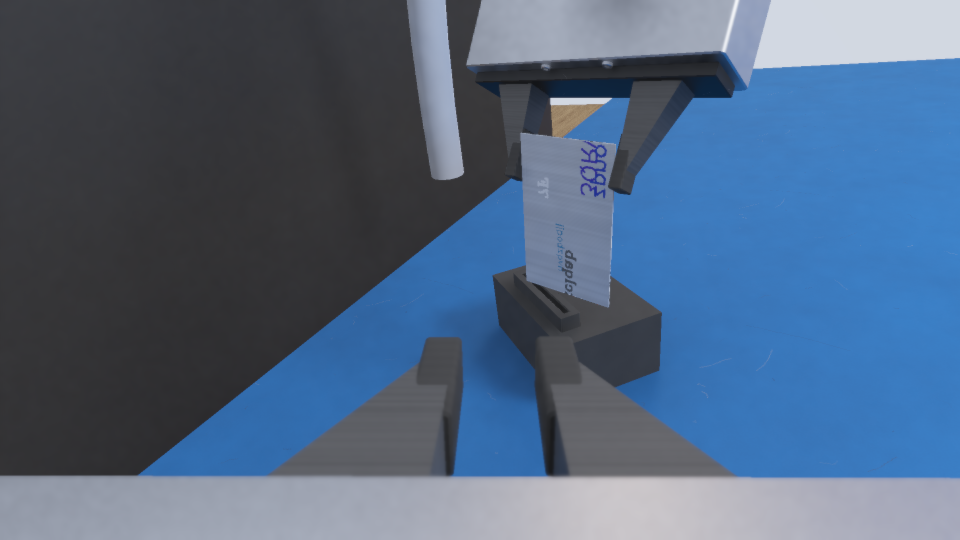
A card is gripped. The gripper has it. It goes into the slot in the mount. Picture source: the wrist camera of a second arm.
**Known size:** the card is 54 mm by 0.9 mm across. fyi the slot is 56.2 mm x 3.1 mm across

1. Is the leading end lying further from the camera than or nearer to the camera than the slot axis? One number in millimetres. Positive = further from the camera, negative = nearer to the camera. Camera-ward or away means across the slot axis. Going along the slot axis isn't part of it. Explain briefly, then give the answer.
Leading end at [565, 293], slot at [543, 290]
Gap along the axis ≈ 10.5 mm
Pushed straight in, it lands at [566, 309]
Its miss has a component of 19.9 px nearer to the camera
Scale that way ≈ 0.89 px/mm
Offset = 19.9 / 0.89 = 22.4 mm
Answer: -22.4

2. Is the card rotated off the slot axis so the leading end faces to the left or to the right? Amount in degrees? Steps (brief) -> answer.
Leading end at [565, 293]
50 mm back along its center line: [565, 208]
If it were straight, that would be at [560, 209]
The difference has a component of 4.9 px to the right
At about 1.97 px/mm, that's 4.9 / 1.97 = 2.5 mm
Its tail end leans asin(2.5 / 50) = 3° that way, so its leading end points to the left
Answer: 3 degrees left

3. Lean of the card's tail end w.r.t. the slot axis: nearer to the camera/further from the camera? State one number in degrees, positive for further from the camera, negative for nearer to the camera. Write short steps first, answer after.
If it were straight, the card would be seen about 59° from end-on
It's seen about 60° from end-on
Its tail end leans 60 - 59 = 1° further from the camera, so its leading end points nearer to the camera
Answer: +1

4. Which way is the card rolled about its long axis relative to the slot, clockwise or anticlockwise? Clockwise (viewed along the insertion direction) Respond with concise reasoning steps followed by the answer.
Across its leading end, its midline runs from [528, 281] to [606, 306]
Matched to the slot, that would run from [544, 274] to [589, 314]
So it's rolled about 27° anticlockwise
Answer: Anticlockwise
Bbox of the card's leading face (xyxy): [528, 280, 606, 307]
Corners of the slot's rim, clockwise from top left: [522, 273], [526, 271], [568, 311], [564, 312]
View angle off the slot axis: 60 degrees
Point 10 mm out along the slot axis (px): [542, 276]
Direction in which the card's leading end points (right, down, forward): [0.07, 0.88, 0.47]
